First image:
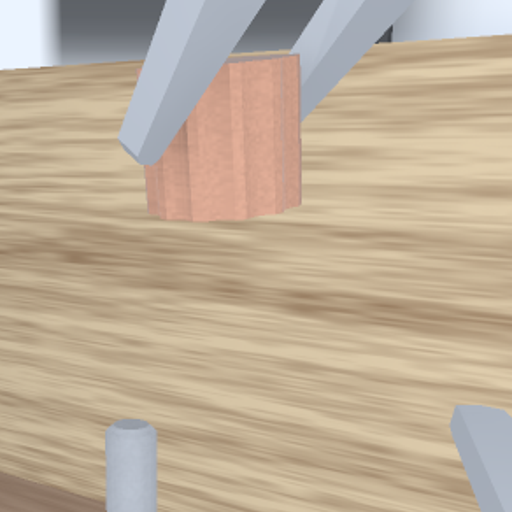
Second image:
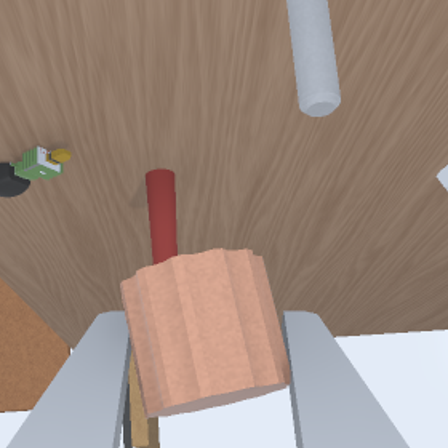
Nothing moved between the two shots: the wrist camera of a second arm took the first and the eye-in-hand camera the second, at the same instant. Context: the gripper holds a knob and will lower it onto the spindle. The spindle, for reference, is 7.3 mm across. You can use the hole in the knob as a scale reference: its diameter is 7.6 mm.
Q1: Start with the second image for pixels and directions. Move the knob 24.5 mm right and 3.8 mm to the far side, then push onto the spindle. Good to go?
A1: Not yet. Swing the knob's rear end 8.1 degrees left, pivoting on its leading end. Then make that move, and slide it straight on.
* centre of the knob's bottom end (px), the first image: [224, 205]
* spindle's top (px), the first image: [130, 424]
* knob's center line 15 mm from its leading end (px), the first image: [219, 103]
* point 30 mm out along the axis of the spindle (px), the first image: [129, 207]
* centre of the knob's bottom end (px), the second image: [191, 275]
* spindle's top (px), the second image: [320, 109]
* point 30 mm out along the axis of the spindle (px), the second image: [341, 272]
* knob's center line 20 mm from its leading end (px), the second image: [218, 395]
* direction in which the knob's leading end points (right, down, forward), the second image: [-0.21, -0.95, 0.23]
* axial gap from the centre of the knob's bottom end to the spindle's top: 29.0 mm
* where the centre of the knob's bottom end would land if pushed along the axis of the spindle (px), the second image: [180, 116]
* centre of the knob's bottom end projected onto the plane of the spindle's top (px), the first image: [220, 385]
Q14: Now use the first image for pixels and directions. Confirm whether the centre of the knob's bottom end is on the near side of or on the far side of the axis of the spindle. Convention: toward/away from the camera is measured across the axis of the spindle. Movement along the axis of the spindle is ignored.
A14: far side
